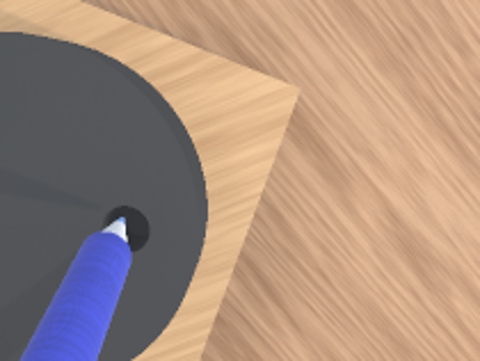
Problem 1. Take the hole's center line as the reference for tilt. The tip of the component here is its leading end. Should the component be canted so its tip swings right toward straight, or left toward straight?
Right
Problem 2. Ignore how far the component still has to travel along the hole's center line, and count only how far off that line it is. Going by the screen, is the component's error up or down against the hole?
The error is up on the screen.
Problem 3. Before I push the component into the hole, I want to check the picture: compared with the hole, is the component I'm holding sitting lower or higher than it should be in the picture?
higher
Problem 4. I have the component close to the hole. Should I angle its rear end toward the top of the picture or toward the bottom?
Top
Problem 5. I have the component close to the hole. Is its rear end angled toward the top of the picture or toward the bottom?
Bottom
